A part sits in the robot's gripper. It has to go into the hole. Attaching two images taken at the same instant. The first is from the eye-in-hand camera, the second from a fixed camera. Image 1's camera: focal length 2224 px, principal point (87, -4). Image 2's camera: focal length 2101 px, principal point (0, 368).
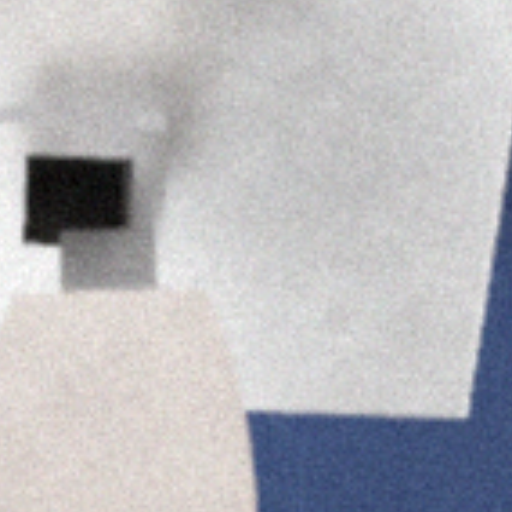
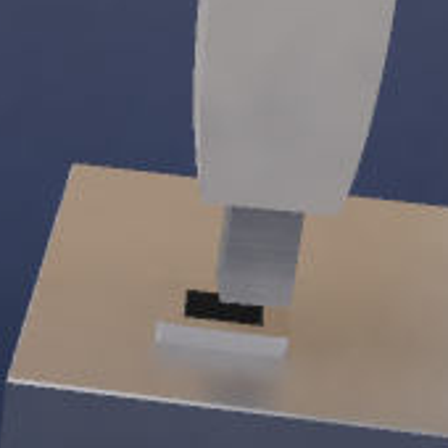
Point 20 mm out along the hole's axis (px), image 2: (248, 133)
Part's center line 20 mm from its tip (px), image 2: (277, 114)
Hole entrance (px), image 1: (77, 202)
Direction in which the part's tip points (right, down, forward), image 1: [-0.01, -0.46, 0.89]
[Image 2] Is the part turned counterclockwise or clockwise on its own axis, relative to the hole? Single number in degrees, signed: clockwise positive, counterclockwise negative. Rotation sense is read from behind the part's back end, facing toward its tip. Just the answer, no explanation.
-4
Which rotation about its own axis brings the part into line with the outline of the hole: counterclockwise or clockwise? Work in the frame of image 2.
Clockwise
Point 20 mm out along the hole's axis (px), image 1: (78, 352)
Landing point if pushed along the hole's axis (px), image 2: (248, 322)
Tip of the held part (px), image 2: (252, 293)
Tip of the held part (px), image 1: (107, 267)
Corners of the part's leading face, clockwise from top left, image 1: (59, 229), (154, 226), (155, 305), (62, 307)
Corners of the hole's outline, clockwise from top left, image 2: (187, 289), (262, 298), (262, 325), (184, 316)
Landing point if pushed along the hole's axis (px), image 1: (107, 243)
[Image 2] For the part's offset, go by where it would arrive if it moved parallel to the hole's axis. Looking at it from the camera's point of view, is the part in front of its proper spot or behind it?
front
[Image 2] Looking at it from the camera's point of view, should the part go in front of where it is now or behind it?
behind
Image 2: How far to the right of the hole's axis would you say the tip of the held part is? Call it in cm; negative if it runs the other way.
0.28
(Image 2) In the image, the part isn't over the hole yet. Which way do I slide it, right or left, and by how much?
Left, 2.8 mm
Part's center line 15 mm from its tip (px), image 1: (111, 383)
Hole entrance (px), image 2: (224, 307)
